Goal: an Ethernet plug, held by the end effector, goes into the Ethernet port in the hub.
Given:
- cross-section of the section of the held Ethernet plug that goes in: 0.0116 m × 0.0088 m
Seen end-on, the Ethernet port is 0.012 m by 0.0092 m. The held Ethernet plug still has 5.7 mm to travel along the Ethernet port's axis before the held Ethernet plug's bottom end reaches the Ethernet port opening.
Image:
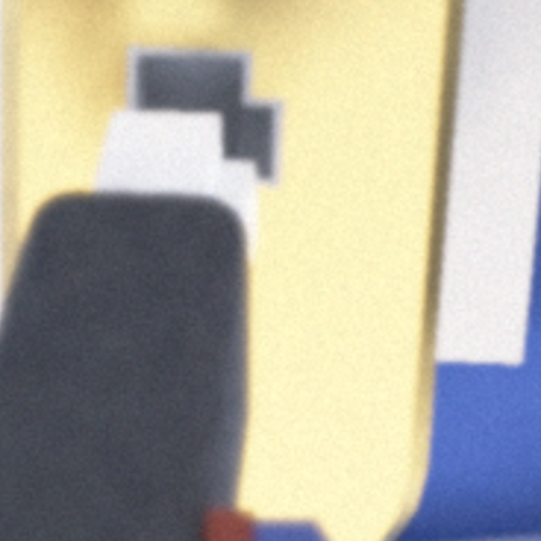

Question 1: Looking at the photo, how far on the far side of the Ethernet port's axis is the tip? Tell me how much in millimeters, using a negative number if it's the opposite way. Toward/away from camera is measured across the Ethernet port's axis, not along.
1.1

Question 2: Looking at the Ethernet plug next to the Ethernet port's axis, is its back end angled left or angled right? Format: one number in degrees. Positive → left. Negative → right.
3

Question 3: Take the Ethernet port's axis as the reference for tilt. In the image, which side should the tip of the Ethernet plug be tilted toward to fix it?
Left

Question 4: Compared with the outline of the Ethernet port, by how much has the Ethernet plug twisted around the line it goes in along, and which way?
Anticlockwise, 3°.

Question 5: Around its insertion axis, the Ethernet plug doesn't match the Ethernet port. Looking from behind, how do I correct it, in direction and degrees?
Clockwise by 3°

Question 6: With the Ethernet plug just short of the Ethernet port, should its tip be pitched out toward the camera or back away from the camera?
Back away from the camera
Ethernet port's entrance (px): (187, 139)
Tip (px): (168, 193)
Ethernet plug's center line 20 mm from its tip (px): (132, 365)
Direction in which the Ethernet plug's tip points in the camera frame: [0.06, -0.43, 0.90]
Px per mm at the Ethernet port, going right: 15.3
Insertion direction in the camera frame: [0.00, -0.40, 0.92]
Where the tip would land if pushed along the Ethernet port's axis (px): (172, 153)
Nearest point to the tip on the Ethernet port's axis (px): (184, 178)
